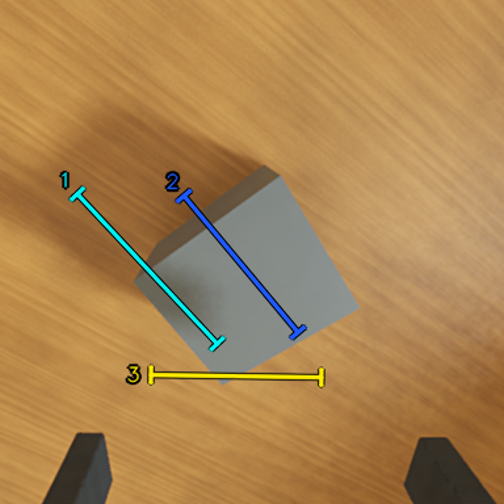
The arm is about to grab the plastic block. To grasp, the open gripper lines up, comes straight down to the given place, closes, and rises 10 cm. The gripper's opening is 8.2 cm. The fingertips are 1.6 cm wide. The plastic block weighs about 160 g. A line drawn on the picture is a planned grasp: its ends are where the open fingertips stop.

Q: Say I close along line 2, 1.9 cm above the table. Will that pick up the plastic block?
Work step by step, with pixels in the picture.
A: Open fingertips: (184, 195) and (298, 332)
Way in: clear.
The fingers overlap it by 3.3 cm from their tips.
Width at the pads: 5.6 cm
Once gripped, the pads press on it head-on.
Weight: about 160 g
Center of mass: (243, 271), 0.1 cm horizontally from the middle of where it's gripped
The pads can hold that.
Answer: Yes.
